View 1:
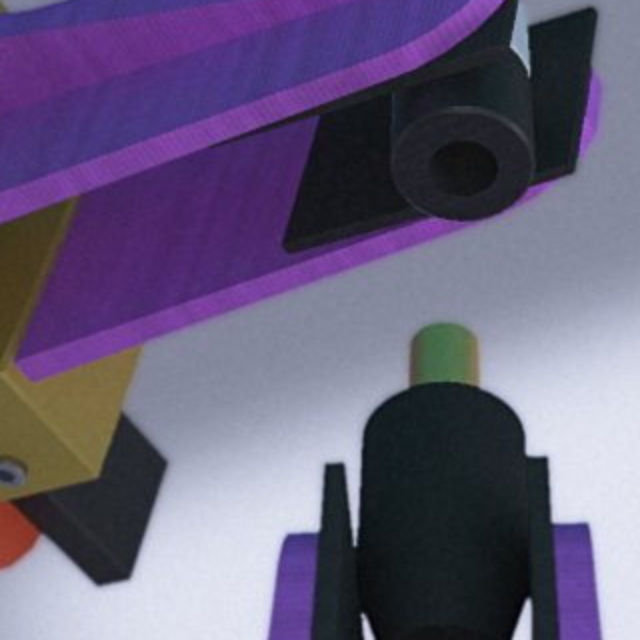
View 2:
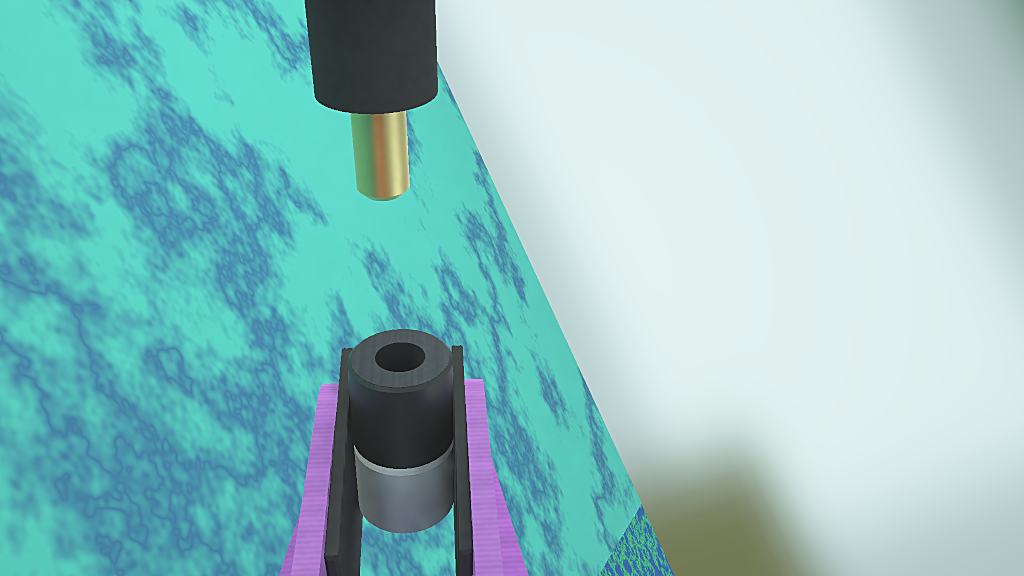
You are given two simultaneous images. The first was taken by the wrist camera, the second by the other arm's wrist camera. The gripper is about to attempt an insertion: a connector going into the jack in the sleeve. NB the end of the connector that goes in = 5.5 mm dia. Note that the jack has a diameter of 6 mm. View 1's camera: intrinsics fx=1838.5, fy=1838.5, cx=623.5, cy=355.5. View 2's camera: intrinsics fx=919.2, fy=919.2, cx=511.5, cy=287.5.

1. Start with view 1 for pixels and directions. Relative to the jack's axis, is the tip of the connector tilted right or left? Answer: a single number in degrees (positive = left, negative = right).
0

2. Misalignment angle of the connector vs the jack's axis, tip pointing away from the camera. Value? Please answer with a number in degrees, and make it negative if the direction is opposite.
1

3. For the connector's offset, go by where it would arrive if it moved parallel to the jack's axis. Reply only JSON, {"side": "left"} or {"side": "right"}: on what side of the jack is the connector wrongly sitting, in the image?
{"side": "left"}
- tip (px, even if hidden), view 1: (444, 341)
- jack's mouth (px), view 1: (463, 168)
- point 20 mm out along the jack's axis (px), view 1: (465, 322)
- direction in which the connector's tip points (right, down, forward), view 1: [-0.07, -0.67, 0.74]
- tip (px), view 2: (383, 193)
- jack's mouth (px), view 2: (400, 357)
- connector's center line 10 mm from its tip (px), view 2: (377, 101)
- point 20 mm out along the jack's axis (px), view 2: (393, 206)
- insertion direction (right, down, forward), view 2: [-0.03, 0.85, 0.53]
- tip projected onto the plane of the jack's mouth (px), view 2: (392, 364)
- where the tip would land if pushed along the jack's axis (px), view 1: (444, 167)

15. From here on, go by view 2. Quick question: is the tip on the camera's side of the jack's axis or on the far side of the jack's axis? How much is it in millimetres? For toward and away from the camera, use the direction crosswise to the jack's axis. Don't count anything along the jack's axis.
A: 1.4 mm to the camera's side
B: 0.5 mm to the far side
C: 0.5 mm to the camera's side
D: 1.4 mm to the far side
A
